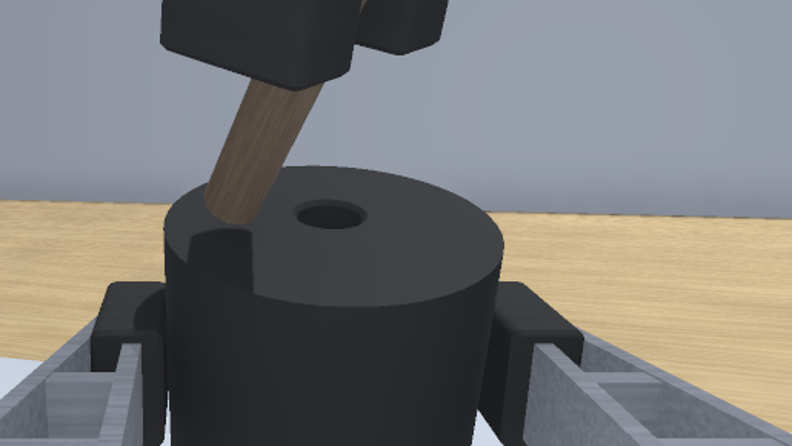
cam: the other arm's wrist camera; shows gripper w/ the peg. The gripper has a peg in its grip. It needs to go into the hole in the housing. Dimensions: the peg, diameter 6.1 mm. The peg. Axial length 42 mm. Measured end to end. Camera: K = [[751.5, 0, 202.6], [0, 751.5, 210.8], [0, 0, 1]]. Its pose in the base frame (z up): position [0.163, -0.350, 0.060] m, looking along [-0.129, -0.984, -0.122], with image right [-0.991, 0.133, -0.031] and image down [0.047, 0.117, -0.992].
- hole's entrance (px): (329, 213)
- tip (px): (231, 201)
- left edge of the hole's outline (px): (296, 212)
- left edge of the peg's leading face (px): (203, 194)
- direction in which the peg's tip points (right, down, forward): [-0.26, 0.63, 0.73]
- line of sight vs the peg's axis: 44°
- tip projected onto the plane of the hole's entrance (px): (231, 227)
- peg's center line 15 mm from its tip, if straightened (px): (232, 59)

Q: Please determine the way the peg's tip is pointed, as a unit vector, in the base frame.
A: [0.20, -0.68, -0.70]

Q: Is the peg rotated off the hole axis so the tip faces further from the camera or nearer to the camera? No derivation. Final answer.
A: further

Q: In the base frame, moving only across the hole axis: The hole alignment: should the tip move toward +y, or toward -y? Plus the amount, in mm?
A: -y, 1.8 mm

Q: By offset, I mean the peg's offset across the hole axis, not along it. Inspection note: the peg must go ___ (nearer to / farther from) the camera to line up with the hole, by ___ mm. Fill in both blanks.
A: Farther from, 4.6 mm

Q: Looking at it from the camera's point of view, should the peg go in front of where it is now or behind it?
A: behind

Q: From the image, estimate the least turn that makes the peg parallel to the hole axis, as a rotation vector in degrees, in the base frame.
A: [27, 12, -4]

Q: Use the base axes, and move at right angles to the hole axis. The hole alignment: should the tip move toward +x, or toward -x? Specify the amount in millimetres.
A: -x, 11.4 mm
